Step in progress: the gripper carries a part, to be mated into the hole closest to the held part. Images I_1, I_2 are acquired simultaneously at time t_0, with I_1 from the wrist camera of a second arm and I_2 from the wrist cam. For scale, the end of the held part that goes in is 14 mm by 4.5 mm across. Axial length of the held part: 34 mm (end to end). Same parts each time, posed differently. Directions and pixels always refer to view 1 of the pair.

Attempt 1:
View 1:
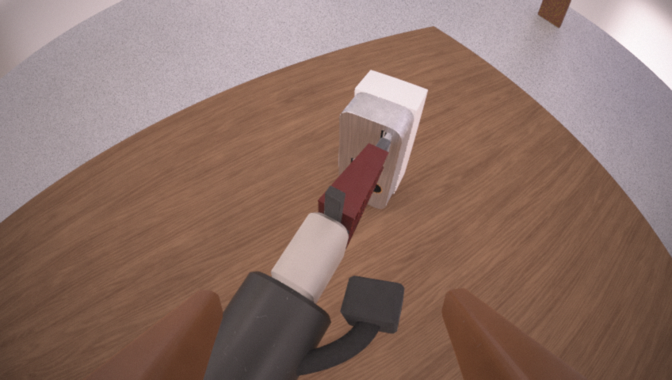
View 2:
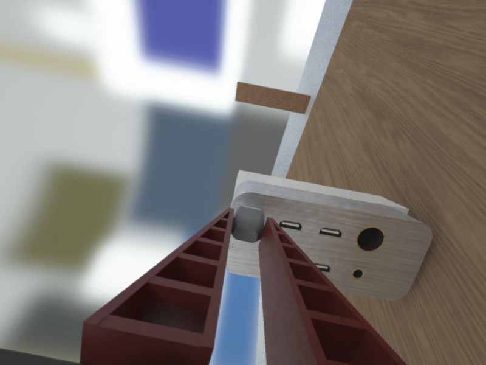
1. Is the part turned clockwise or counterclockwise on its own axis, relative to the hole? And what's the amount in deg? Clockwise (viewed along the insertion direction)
0 degrees
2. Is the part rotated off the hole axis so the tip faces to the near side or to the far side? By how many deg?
5 degrees to the far side
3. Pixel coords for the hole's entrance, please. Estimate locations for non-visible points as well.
(383, 136)
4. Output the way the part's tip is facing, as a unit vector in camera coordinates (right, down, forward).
[0.48, -0.68, 0.55]

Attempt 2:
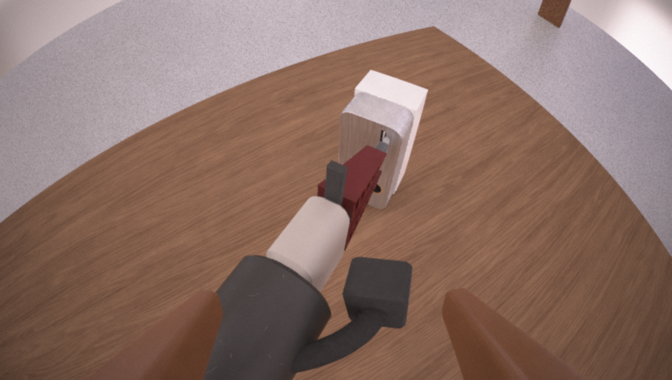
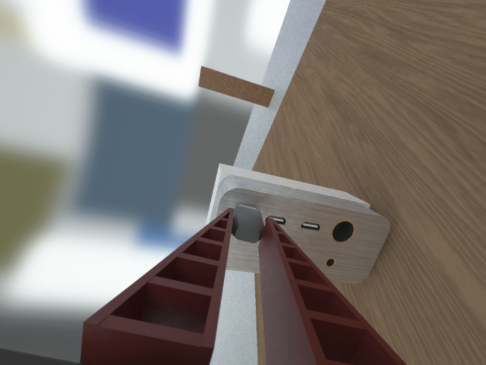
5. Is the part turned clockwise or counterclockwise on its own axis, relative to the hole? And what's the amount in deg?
0 degrees
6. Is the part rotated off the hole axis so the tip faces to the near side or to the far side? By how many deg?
9 degrees to the far side
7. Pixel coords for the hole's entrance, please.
(383, 136)
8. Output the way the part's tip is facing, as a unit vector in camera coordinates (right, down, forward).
[0.47, -0.64, 0.61]

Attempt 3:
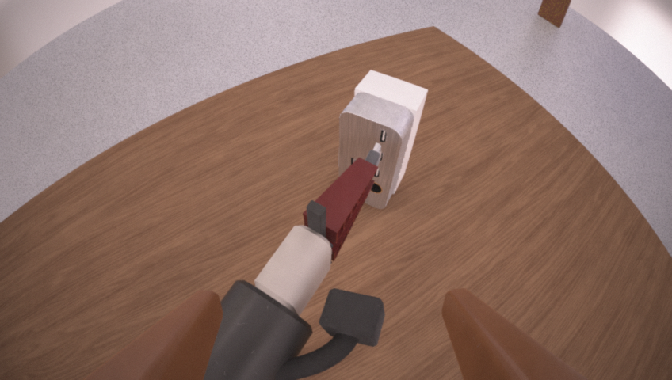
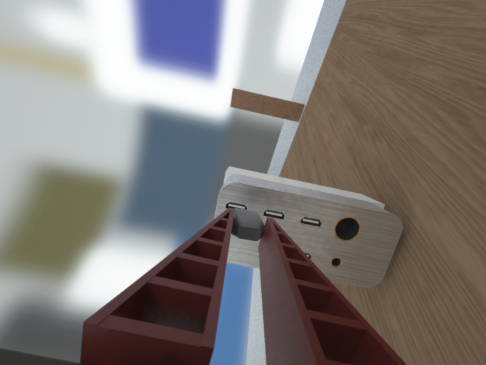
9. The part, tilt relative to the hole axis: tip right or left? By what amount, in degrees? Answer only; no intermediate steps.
5 degrees left
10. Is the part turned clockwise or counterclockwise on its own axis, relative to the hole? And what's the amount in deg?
0 degrees
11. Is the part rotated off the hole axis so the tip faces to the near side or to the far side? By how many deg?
3 degrees to the near side
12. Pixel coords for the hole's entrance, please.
(383, 136)
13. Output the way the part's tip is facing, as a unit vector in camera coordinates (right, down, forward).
[0.42, -0.80, 0.43]

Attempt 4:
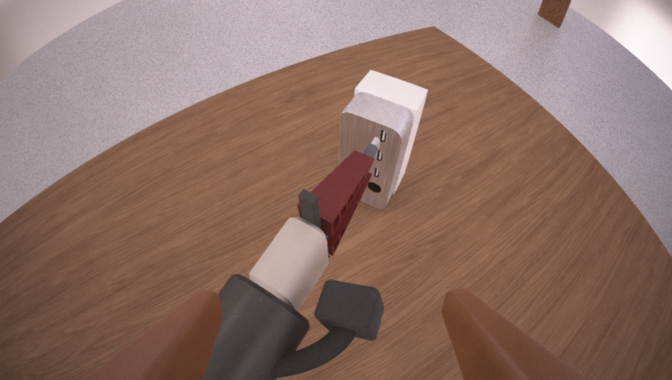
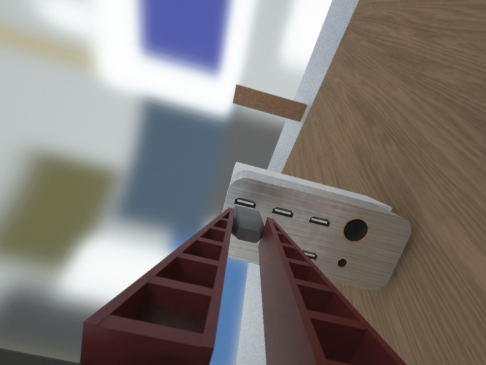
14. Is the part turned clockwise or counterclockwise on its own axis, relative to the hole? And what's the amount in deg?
0 degrees
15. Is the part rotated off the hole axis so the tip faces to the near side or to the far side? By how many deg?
3 degrees to the near side
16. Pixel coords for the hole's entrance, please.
(383, 136)
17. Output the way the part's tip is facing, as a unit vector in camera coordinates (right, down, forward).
[0.48, -0.76, 0.44]

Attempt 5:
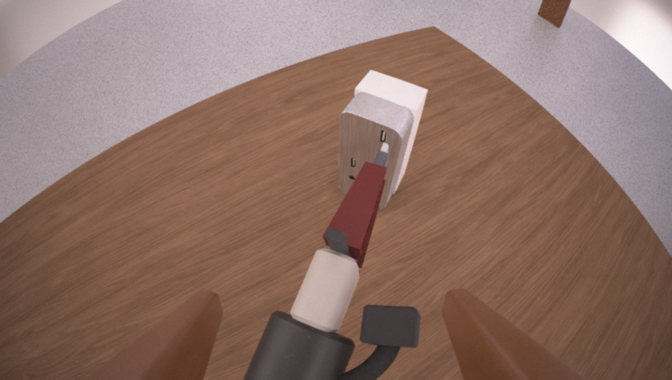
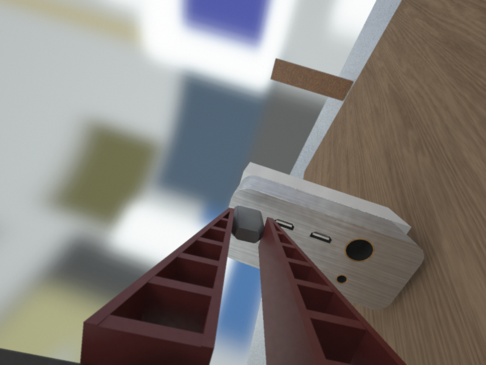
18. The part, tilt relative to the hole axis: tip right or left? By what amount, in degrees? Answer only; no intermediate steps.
9 degrees left
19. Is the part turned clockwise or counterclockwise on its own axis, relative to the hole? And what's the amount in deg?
2 degrees counterclockwise
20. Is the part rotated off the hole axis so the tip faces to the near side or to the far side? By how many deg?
6 degrees to the near side
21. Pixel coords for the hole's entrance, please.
(383, 136)
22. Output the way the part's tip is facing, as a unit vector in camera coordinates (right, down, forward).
[0.36, -0.85, 0.39]

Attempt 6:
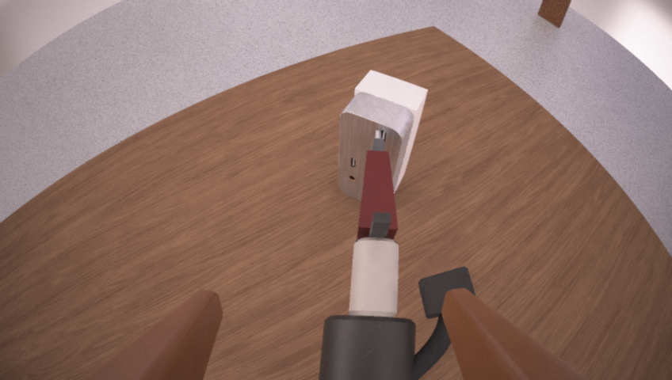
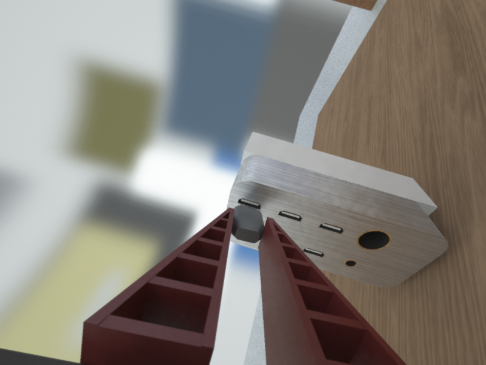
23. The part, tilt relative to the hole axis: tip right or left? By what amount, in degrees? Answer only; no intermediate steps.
24 degrees left
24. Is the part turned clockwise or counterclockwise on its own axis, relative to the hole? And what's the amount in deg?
0 degrees
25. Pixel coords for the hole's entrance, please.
(383, 136)
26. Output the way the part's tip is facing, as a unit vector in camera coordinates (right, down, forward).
[0.08, -0.88, 0.47]
